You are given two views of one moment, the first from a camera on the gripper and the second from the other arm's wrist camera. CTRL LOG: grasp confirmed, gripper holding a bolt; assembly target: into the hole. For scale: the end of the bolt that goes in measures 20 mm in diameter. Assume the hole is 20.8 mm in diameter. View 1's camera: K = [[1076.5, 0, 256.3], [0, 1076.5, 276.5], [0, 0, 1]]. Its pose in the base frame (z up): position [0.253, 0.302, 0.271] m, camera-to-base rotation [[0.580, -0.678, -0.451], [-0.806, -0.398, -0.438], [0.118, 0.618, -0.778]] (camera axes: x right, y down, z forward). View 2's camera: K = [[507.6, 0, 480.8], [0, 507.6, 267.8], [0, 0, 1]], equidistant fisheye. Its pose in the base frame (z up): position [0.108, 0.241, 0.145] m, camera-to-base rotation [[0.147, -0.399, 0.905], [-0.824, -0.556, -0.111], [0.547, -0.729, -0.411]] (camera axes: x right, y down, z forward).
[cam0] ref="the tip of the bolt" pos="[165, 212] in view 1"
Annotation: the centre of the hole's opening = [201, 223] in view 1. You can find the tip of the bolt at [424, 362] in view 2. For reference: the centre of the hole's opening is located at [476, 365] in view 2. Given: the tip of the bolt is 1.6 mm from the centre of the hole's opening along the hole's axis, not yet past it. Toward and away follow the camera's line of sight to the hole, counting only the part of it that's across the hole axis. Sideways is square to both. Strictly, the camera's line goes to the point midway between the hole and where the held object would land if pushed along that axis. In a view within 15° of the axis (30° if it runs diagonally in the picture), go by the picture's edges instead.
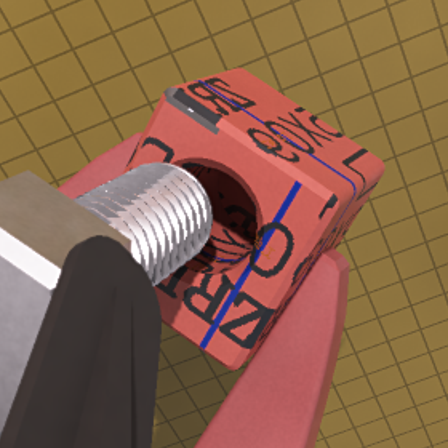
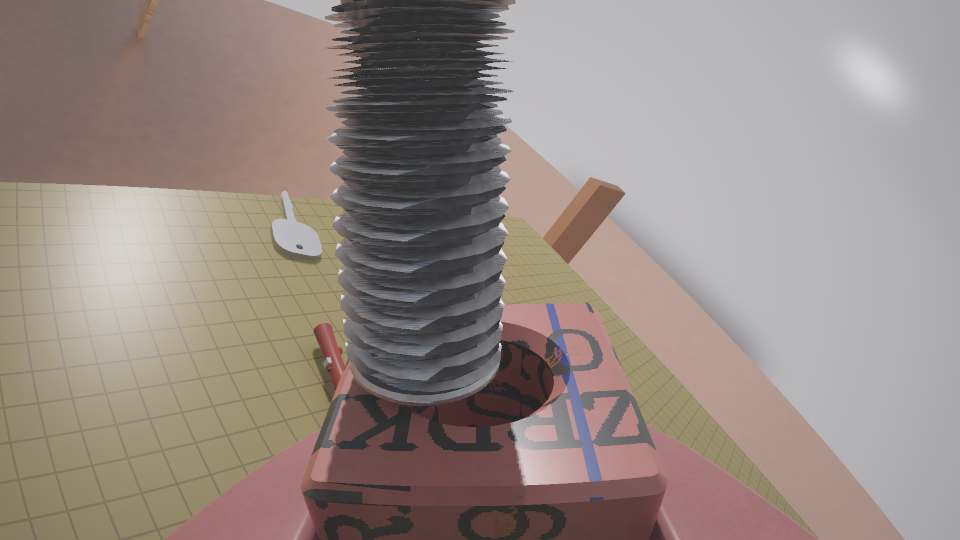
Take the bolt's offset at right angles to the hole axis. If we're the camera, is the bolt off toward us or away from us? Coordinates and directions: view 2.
toward us
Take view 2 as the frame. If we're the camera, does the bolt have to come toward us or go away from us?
away from us
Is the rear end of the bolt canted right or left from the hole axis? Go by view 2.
right
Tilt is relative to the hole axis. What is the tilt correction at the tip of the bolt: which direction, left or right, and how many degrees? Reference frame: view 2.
Right, 2°
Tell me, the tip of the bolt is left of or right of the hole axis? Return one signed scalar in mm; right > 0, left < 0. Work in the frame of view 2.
-6.7
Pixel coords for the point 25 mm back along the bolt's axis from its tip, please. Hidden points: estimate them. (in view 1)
[104, 249]
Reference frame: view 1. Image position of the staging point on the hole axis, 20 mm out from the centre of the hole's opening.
[153, 251]
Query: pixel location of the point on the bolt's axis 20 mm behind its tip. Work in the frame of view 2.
[420, 212]
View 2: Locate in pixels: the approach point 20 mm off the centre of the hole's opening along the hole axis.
[473, 220]
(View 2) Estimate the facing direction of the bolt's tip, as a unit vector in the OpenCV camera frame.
[-0.02, 0.92, 0.39]
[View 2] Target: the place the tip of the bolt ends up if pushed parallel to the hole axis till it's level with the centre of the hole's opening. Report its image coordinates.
[425, 372]
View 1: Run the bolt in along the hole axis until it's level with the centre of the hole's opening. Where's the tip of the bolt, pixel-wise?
[169, 210]
